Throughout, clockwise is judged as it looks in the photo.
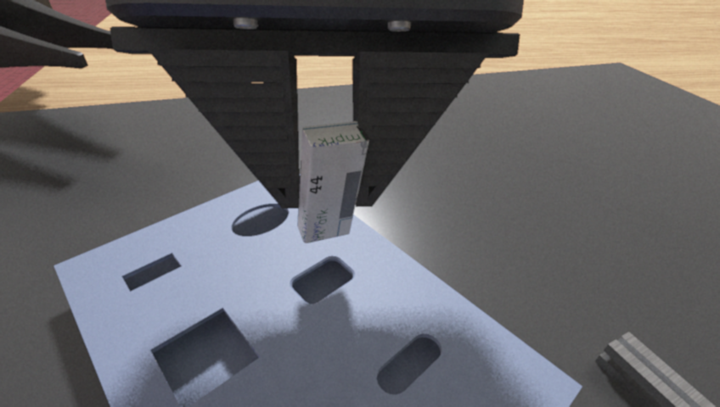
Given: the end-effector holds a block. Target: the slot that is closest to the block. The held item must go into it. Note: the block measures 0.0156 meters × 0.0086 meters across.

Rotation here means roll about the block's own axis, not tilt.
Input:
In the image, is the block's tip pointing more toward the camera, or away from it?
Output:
Away

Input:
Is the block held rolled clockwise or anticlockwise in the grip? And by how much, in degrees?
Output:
18° anticlockwise

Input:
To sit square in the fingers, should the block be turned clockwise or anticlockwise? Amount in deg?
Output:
18° clockwise
